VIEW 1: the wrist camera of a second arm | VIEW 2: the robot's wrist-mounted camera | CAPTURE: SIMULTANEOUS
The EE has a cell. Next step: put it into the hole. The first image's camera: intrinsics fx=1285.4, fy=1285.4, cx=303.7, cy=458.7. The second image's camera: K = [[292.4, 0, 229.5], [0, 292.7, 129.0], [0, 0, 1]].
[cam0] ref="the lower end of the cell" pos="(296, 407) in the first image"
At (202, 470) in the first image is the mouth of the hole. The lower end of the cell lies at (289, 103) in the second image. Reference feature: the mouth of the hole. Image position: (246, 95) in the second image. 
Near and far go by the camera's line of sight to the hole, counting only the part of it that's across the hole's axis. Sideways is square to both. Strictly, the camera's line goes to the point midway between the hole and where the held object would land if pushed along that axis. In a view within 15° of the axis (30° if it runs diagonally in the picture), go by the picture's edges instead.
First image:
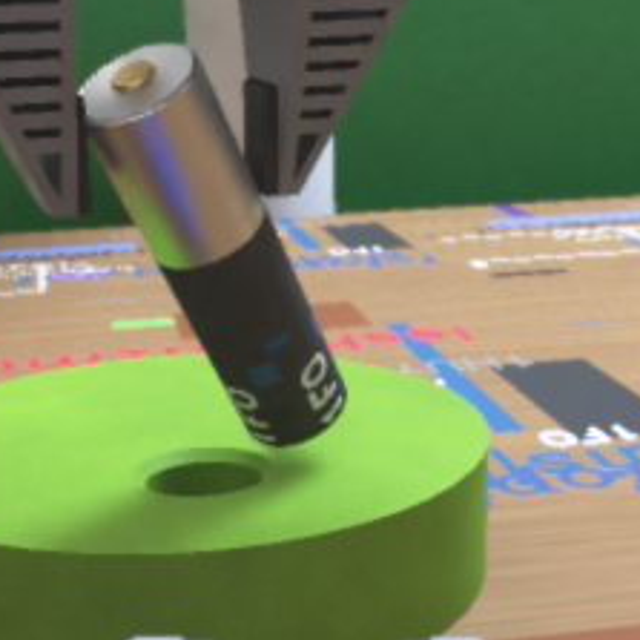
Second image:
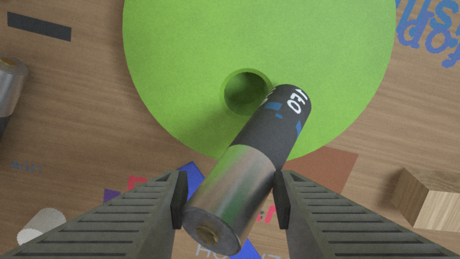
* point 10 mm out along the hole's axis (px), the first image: (199, 413)
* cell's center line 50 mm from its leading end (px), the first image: (179, 170)
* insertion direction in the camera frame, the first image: [0.03, 0.94, 0.34]
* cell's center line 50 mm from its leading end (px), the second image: (234, 191)
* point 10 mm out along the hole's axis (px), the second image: (247, 102)
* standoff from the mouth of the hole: 9 mm
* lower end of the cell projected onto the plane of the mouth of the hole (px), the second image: (285, 98)
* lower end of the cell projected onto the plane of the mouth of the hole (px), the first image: (297, 455)
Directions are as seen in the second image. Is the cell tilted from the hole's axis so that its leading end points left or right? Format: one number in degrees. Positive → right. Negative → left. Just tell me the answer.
31.7
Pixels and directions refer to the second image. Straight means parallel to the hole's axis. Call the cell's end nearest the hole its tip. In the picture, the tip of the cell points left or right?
right
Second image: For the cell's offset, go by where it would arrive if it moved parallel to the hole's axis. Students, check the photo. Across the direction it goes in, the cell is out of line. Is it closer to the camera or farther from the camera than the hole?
Farther
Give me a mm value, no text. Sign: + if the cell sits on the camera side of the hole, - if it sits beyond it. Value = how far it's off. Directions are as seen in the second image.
-8
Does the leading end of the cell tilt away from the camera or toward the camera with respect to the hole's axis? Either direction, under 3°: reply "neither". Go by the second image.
toward
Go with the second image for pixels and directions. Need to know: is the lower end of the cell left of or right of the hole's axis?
right
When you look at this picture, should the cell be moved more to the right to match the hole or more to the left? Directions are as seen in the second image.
left
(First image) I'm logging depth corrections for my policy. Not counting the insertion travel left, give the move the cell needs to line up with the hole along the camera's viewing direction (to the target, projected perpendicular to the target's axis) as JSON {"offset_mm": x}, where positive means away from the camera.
{"offset_mm": -5}
